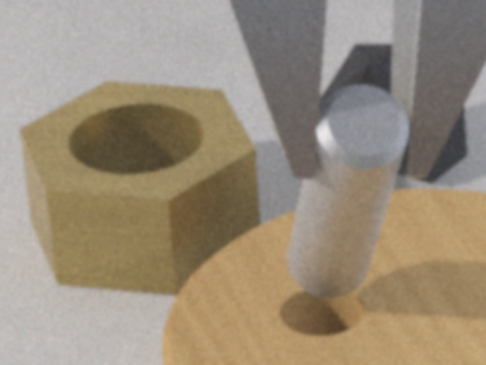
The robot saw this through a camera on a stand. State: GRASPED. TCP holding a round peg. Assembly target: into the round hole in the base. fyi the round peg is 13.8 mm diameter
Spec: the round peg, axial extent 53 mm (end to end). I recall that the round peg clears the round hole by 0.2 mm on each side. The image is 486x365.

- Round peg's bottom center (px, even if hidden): (327, 263)
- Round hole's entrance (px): (322, 311)
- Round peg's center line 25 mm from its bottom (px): (343, 201)
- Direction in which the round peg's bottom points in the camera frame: [-0.08, 0.36, 0.93]
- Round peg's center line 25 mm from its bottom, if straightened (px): (321, 134)
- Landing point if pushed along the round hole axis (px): (329, 297)

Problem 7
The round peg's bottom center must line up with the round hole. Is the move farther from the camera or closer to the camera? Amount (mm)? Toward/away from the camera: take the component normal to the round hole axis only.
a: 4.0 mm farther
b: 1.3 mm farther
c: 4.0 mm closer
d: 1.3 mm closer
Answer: c

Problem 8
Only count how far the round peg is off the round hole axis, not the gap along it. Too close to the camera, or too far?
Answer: Too far.

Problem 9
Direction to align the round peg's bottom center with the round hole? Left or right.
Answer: Left

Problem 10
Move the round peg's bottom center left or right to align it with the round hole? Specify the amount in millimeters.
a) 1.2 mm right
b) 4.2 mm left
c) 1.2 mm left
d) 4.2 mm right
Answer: c

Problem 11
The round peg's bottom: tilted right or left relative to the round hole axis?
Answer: Left

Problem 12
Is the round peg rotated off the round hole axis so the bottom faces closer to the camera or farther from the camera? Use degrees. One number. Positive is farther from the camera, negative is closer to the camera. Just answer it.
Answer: 33
